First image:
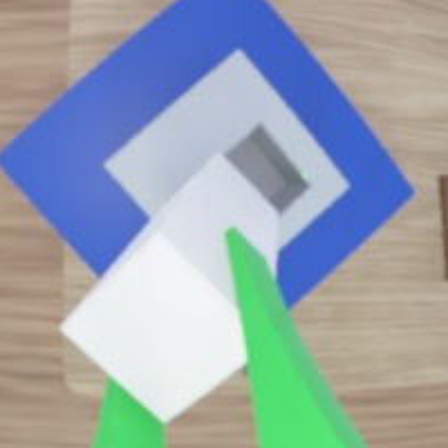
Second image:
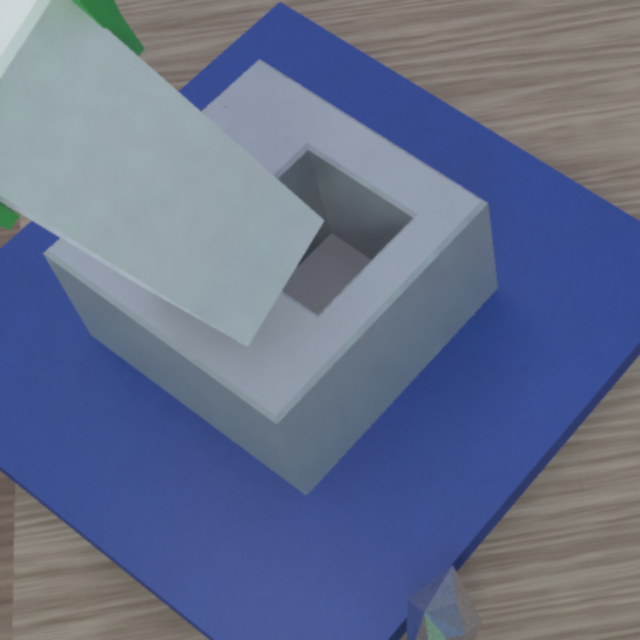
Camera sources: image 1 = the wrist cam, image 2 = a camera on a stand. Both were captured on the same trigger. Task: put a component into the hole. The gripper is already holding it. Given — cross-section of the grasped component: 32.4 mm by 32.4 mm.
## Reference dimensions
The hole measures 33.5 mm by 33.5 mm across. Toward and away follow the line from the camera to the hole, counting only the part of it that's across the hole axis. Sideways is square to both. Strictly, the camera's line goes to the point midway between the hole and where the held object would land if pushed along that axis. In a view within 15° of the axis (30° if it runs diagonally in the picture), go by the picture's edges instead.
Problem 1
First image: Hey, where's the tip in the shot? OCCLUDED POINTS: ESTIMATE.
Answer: (219, 210)

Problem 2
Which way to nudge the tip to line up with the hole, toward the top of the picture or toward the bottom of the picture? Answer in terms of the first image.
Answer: Up

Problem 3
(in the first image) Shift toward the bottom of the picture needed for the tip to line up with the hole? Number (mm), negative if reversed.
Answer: -11

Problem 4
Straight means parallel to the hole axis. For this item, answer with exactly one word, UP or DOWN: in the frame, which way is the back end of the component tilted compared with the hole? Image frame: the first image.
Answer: DOWN

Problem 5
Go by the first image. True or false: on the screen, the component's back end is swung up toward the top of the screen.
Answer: False

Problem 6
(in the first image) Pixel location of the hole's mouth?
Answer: (257, 181)

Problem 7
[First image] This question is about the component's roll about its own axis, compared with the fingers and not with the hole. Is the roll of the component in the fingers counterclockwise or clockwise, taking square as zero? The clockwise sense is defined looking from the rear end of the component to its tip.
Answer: Counterclockwise

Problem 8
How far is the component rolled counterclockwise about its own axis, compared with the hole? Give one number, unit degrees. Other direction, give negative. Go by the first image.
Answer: +5

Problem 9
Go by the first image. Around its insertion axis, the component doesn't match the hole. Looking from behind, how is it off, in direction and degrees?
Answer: Counter-clockwise by 5°

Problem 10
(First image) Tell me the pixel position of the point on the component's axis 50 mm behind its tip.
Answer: (200, 251)

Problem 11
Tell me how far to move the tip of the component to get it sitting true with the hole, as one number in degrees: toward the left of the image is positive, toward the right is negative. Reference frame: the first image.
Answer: 16°

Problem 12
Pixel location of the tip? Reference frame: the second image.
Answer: (233, 254)

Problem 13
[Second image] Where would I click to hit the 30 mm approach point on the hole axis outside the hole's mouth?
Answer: (288, 149)

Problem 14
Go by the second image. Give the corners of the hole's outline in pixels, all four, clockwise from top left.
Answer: (210, 239), (307, 147), (412, 215), (316, 313)

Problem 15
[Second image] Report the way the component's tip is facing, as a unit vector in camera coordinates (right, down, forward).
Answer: [0.24, 0.28, 0.93]

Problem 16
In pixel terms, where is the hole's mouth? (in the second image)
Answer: (311, 227)

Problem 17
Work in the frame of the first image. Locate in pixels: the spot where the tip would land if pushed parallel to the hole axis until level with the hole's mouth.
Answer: (215, 208)

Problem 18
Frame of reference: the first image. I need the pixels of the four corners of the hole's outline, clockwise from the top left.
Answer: (199, 177), (261, 124), (311, 186), (252, 239)

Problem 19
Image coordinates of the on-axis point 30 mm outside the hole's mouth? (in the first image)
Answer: (276, 184)

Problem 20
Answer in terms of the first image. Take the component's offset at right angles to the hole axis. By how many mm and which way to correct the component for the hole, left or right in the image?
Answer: 17 mm right

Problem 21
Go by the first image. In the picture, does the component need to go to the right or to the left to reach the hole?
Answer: It needs to go to the right.

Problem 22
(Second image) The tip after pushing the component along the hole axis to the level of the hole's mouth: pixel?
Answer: (242, 278)

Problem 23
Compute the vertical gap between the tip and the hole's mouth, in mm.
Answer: 10 mm
